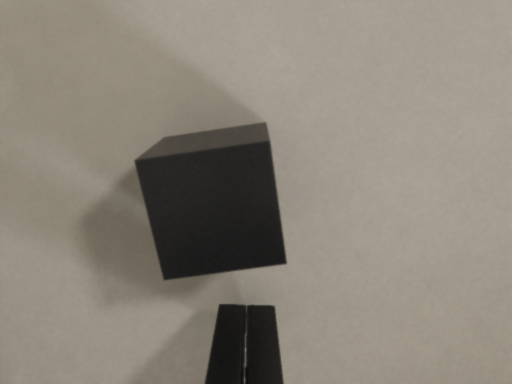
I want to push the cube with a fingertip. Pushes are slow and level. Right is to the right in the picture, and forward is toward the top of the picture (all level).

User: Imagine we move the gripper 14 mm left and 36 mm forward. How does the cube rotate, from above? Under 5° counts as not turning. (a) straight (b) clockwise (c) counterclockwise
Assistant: b

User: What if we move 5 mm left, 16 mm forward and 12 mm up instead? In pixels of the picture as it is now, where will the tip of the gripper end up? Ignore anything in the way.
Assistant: [229, 301]

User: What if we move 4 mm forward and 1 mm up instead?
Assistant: [246, 313]
